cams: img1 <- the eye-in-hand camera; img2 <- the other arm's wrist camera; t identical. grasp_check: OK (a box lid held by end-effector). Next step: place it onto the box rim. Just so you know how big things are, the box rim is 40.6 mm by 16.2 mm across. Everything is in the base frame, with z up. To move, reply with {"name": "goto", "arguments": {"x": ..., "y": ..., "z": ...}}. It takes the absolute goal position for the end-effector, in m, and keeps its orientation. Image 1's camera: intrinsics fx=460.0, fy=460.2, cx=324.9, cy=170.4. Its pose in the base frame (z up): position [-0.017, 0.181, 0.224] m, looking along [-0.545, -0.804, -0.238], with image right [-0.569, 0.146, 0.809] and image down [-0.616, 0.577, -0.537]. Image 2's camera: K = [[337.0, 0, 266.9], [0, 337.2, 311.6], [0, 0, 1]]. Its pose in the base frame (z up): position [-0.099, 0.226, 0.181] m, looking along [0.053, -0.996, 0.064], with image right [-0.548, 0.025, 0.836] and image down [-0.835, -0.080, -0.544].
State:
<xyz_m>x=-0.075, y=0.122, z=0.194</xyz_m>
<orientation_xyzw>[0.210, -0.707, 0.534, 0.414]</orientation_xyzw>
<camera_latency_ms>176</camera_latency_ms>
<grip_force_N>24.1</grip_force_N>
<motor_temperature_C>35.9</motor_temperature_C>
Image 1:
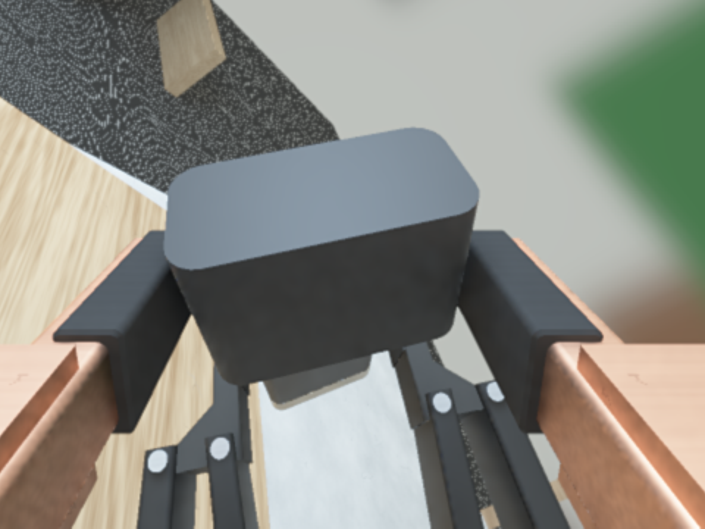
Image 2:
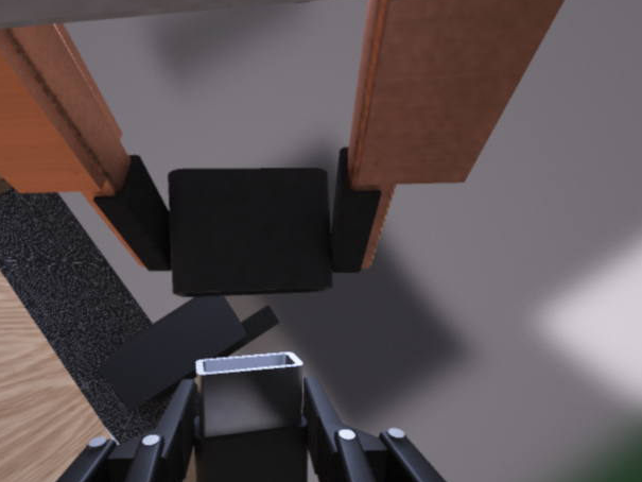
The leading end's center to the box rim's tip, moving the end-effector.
{"name": "goto", "arguments": {"x": -0.093, "y": 0.091, "z": 0.179}}
